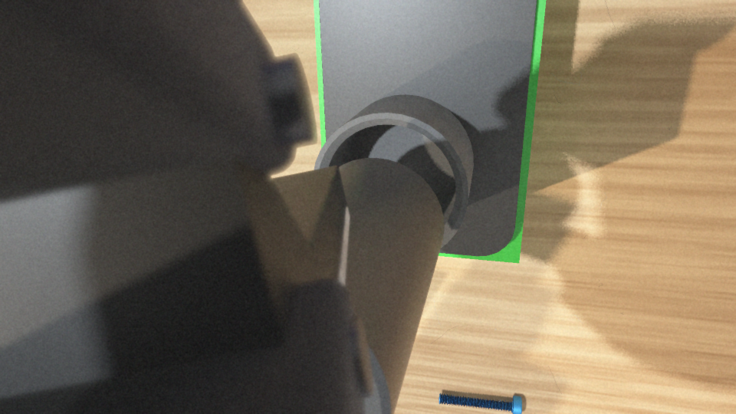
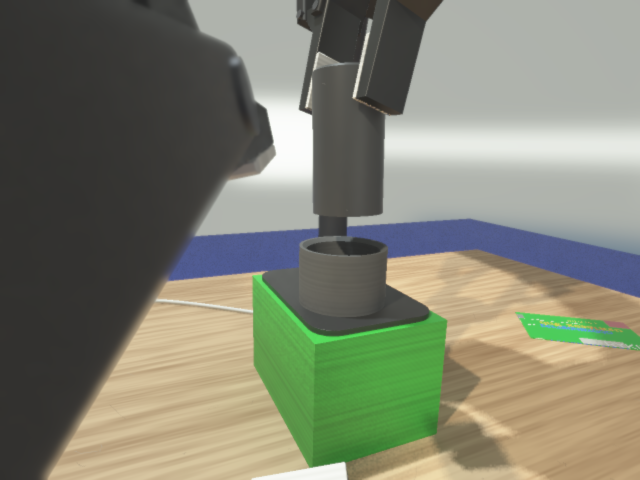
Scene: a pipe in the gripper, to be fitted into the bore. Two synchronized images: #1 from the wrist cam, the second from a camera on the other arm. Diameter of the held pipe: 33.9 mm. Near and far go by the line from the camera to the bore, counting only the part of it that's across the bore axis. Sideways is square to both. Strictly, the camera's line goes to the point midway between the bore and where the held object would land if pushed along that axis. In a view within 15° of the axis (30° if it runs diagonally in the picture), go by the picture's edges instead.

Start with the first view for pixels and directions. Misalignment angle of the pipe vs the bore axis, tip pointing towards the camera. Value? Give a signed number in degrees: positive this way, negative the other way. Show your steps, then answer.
Tip at [376, 223]
20 mm back along its center line: [354, 257]
If it were straight, that would be at [355, 260]
The difference has a component of 2.5 px towards the camera
At about 4.01 px/mm, that's 2.5 / 4.01 = 0.6 mm
Its tail end leans asin(0.6 / 20) = 2° that way, so its tip points away from the camera
Final answer: -2
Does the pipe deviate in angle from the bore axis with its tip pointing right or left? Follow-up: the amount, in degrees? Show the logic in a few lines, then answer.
Tip at [376, 223]
20 mm back along its center line: [354, 257]
If it were straight, that would be at [355, 260]
The difference has a component of 2.5 px left
At about 4.67 px/mm, that's 2.5 / 4.67 = 0.5 mm
Its tail end leans asin(0.5 / 20) = 1° that way, so its tip points right
Final answer: right, 1 degree
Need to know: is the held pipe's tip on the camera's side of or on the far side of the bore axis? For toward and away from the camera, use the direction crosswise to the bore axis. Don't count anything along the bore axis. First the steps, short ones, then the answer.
The first view: tip at [376, 223], bore at [387, 192]
The second view: tip at [347, 212], bore at [343, 245]
Let g be the gap along the axis, d the offset away from the first view's camera, and s the offset to the right in the first view
s ≈ 1.5 mm
In the first view it looks 8.4 mm out along the axis: 0.39 g + 0.92 d - 0.01 s = 8.4
In the second view it looks 16.0 mm out along the axis: 0.97 g - 0.23 d = 16.0
Solving: g = 17.0 mm, d = 2.0 mm
Final answer: far side
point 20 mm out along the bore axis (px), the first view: [371, 219]
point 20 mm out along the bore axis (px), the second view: [344, 205]
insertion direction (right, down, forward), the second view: [-0.02, 0.98, 0.22]
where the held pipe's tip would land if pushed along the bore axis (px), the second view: [346, 246]
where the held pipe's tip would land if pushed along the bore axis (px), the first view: [389, 200]
